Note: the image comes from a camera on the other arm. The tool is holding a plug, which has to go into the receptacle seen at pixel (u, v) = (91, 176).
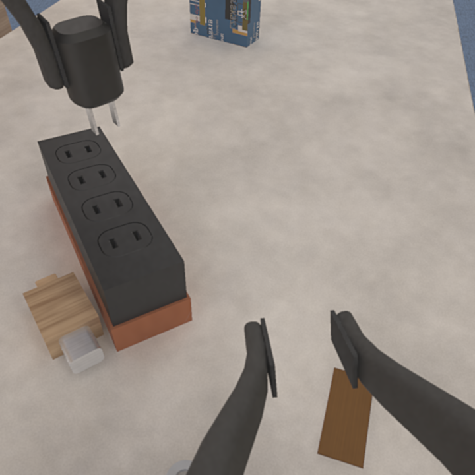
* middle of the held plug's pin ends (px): (106, 128)
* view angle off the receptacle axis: 54 degrees
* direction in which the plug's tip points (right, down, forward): [0.03, 0.69, 0.72]
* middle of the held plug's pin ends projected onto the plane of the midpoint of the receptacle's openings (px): (115, 179)
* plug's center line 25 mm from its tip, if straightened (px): (98, 85)
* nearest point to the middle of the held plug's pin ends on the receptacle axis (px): (80, 125)
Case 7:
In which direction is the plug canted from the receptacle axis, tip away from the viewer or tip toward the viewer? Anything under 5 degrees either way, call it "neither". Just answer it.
neither
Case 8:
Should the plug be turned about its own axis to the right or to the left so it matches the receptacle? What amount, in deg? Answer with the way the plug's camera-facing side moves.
7 degrees left
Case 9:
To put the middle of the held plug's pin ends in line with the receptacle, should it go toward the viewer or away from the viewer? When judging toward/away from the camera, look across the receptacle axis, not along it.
away
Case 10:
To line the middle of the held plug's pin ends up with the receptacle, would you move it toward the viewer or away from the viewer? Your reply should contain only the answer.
away
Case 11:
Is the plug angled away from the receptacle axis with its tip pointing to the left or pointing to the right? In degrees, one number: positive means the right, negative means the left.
4
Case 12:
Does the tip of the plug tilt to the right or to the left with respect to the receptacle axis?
right
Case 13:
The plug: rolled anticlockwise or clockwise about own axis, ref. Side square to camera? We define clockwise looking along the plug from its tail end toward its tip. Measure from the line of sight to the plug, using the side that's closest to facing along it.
anticlockwise
